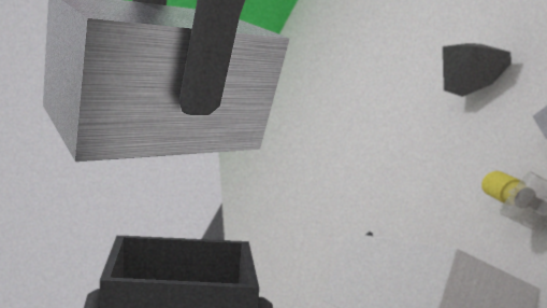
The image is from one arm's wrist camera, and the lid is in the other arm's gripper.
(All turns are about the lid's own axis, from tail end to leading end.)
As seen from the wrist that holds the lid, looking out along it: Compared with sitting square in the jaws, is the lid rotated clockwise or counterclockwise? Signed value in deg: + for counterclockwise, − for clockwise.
3
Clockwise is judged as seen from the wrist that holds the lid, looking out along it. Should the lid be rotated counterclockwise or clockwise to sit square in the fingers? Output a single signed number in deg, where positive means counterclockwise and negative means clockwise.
-3
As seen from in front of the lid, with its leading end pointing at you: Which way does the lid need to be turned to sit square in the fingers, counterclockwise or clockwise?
Counterclockwise
